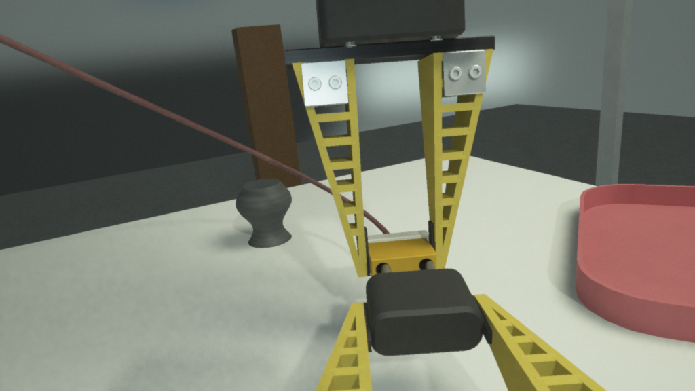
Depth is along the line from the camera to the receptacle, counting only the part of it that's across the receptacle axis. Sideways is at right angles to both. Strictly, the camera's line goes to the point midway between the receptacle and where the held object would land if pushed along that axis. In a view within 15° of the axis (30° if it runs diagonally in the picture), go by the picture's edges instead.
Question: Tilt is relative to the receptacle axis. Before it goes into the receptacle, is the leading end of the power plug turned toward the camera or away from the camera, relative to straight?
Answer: toward
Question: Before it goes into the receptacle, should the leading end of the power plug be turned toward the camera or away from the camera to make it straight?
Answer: away
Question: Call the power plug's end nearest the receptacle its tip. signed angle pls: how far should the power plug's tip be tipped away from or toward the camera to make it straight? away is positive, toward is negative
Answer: +2°
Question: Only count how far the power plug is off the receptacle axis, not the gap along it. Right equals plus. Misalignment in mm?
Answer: 1.2 mm
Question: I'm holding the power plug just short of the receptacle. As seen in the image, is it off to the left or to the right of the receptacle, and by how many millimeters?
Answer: To the right, 1.2 mm
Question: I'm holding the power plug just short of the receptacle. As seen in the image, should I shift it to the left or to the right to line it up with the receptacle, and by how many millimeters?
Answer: To the left, 1.2 mm
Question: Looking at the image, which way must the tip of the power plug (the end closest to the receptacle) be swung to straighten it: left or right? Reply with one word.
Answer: left
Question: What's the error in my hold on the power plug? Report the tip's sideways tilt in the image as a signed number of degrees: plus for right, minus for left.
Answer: 4°
